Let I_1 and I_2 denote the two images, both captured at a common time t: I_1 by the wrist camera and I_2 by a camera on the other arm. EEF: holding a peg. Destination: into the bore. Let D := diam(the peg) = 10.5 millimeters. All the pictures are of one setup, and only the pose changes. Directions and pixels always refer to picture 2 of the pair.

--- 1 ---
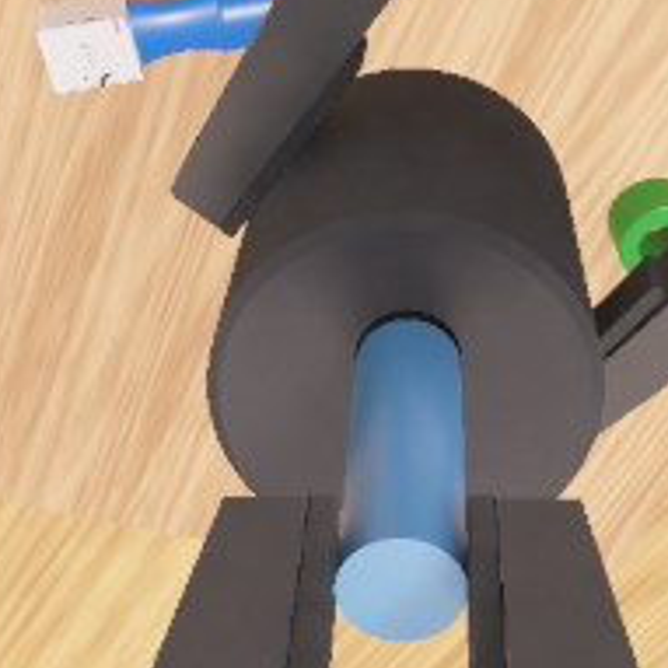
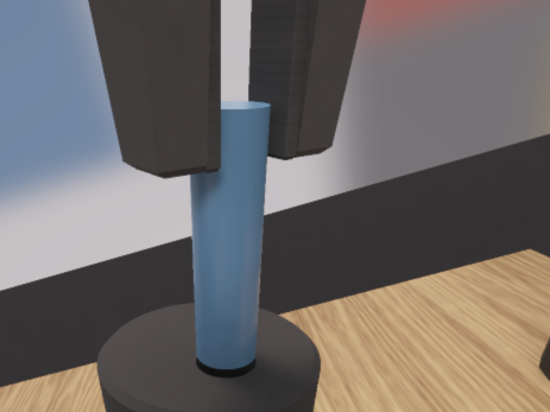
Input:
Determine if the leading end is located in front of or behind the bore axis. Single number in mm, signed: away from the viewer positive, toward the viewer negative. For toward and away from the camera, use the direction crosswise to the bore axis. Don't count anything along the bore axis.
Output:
0.0

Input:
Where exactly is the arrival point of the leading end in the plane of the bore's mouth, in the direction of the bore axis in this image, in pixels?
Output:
(226, 361)

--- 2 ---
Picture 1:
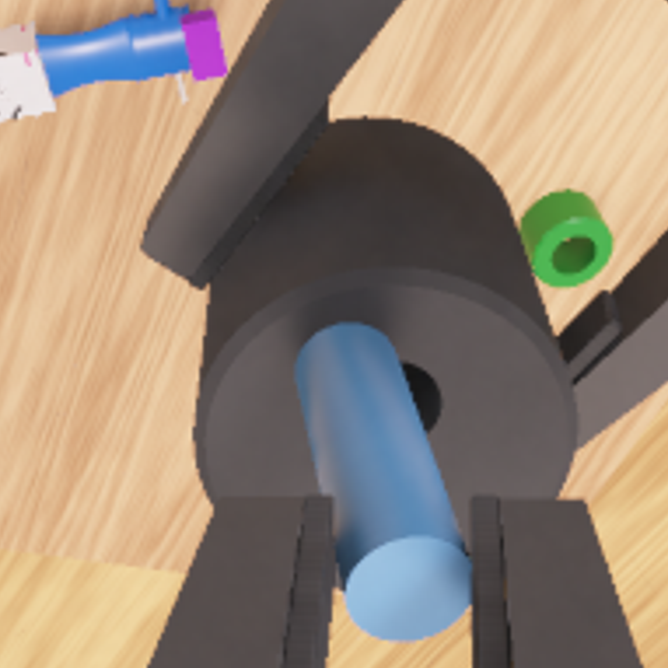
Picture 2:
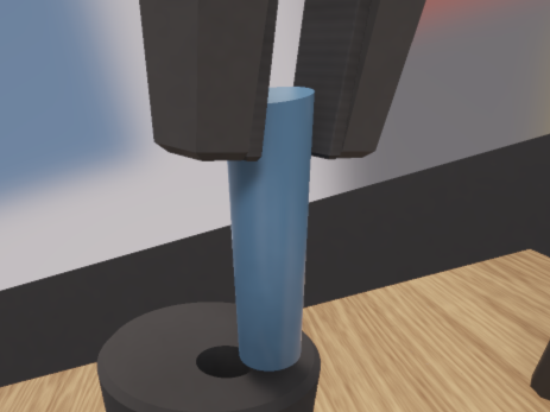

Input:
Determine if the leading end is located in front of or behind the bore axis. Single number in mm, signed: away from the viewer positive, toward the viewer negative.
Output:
-1.7

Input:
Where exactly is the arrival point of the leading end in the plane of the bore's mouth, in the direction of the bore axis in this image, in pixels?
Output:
(268, 367)

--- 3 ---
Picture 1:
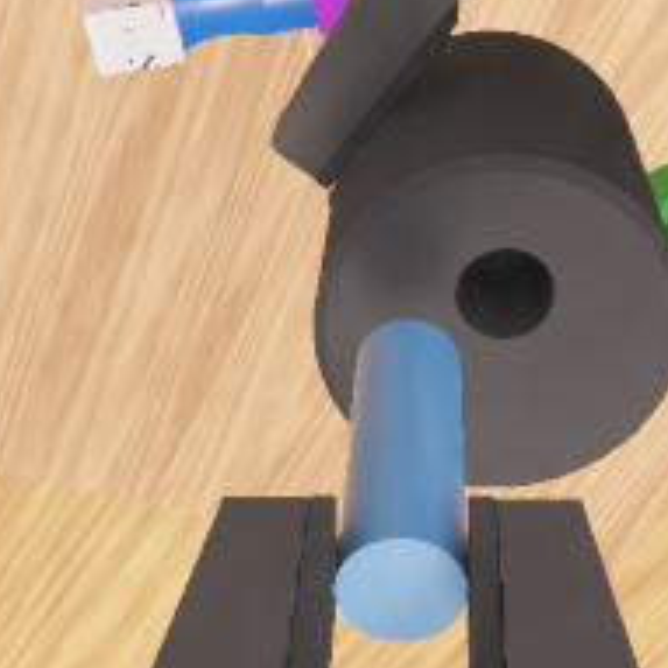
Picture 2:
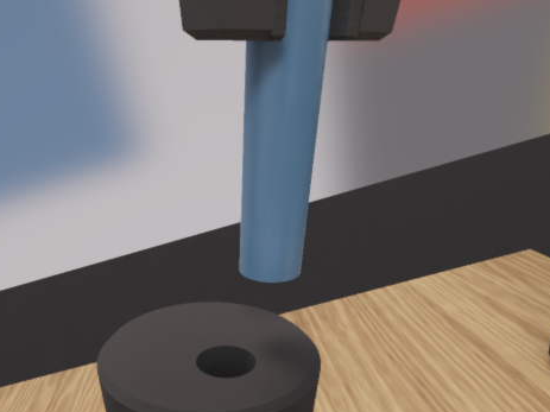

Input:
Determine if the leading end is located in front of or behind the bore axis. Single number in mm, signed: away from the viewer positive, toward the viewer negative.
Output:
7.6

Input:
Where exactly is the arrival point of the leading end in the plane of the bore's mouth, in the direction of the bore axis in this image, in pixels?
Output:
(264, 340)

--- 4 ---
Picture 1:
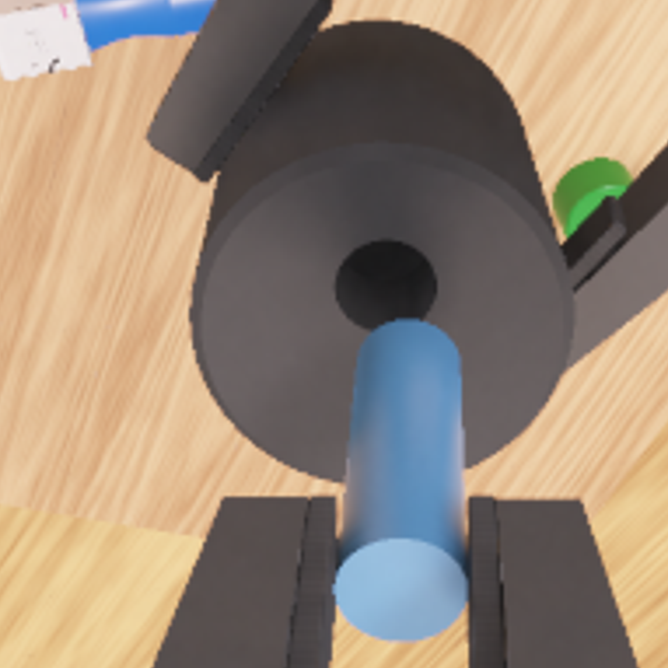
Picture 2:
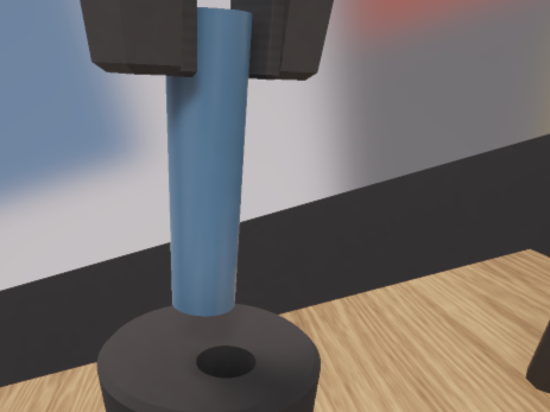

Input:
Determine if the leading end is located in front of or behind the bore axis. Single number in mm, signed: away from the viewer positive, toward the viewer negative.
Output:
1.8

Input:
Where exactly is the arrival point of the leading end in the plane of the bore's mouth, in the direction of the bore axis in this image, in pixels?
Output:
(204, 355)
